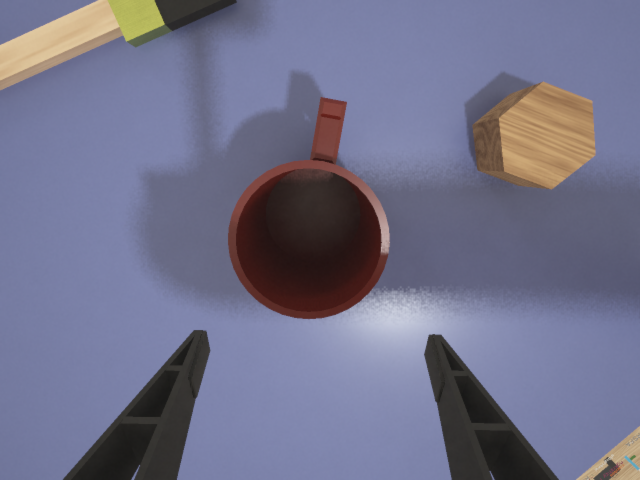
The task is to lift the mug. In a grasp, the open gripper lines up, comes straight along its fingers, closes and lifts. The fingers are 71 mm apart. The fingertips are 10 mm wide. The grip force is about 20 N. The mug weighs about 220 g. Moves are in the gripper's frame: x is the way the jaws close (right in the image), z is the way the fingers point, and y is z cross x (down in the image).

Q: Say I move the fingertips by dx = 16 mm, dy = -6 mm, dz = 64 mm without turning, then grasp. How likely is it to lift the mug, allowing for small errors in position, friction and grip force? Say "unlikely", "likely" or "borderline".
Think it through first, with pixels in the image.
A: Open fingertips: (276, 221) and (437, 224)
Their height above the table: 101 mm
Way in: clear.
The fingers overlap it by 6 mm from their tips.
Width at the pads: 5 mm
Once gripped, the pads press on it head-on.
Weight: about 220 g
Center of mass: (313, 212)
The pads can hold that.
Answer: likely

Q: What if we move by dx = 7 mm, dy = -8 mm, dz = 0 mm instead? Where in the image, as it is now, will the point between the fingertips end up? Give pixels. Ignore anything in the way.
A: (341, 324)
